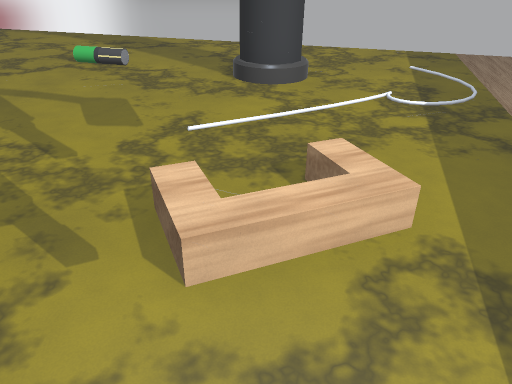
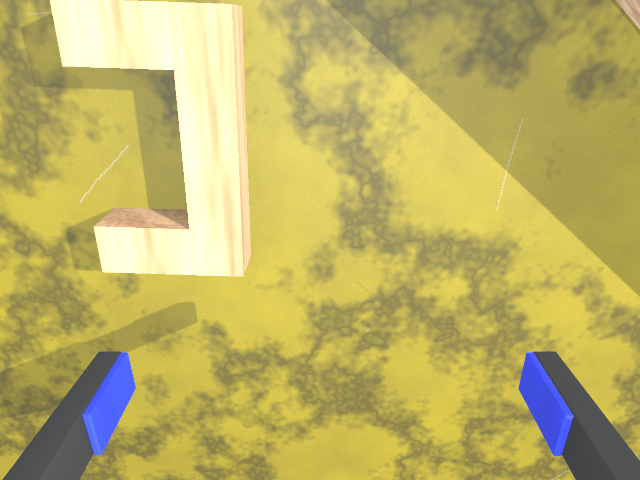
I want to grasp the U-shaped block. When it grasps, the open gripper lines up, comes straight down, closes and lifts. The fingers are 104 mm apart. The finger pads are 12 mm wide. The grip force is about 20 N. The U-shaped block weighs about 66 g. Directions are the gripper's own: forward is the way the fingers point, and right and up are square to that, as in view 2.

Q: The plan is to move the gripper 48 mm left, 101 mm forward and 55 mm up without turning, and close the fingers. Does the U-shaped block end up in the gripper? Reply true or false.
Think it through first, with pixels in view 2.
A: Open fingertips: (85, 101) and (334, 99)
Their height above the table: 14 mm
Way in: clear.
The fingers overlap it by 9 mm from their tips.
Width at the pads: 23 mm
Once gripped, the pads press on it head-on.
Weight: about 66 g
Center of mass: (183, 148), 26 mm horizontally from the middle of where it's gripped
The pads can hold that.
Answer: true
